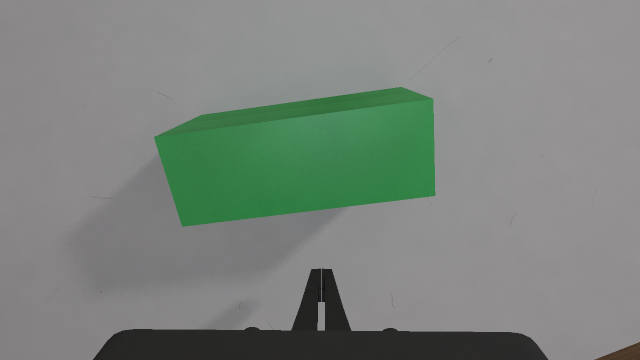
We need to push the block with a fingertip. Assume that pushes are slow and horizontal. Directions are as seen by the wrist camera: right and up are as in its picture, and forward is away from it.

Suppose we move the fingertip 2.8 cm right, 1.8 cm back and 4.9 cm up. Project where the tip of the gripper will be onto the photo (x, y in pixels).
(397, 152)

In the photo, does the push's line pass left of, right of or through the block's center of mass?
Right of it

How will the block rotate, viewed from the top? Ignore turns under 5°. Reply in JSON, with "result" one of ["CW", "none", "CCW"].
{"result": "CCW"}

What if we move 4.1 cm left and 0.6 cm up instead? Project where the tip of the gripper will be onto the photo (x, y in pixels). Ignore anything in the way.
(223, 259)

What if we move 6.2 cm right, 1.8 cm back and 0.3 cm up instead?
(491, 278)
